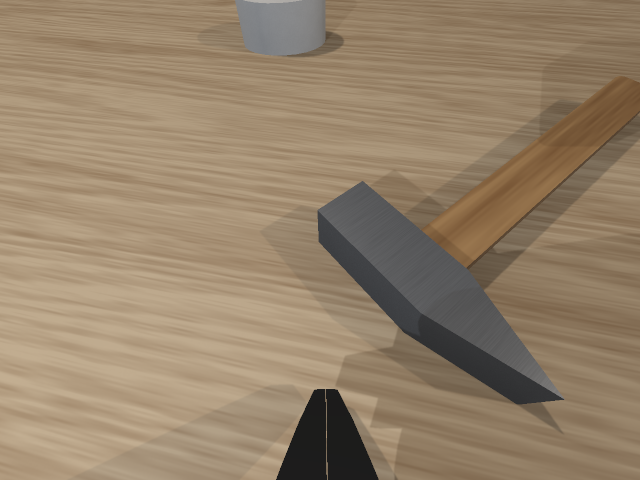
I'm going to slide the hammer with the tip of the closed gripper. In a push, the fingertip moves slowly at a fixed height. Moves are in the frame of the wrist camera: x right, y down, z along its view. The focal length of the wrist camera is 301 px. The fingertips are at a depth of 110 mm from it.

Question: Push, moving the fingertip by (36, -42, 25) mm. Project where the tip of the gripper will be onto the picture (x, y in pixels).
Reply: (405, 274)

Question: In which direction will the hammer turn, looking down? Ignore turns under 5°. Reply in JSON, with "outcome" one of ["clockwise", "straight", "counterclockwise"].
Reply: {"outcome": "straight"}
